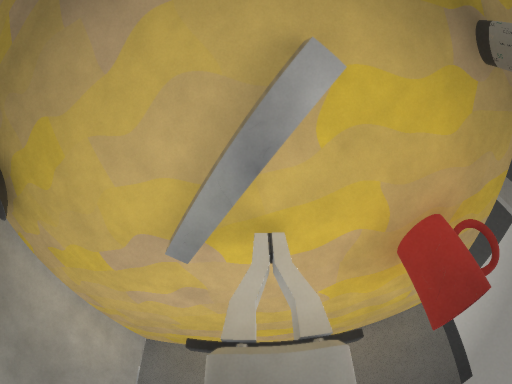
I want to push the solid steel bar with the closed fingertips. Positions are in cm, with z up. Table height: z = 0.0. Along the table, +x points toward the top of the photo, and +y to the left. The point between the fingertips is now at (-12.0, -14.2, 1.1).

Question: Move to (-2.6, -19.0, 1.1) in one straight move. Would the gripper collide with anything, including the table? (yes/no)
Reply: no

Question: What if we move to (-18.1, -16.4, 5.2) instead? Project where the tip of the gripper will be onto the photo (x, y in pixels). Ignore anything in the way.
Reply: (293, 316)
